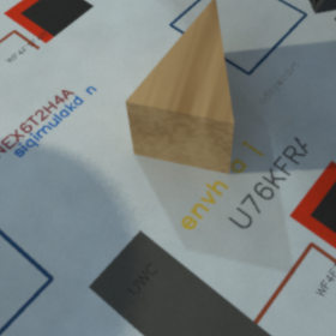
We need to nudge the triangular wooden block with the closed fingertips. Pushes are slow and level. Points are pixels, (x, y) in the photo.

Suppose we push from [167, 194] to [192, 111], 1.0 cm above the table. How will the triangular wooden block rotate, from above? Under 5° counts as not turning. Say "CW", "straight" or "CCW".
straight
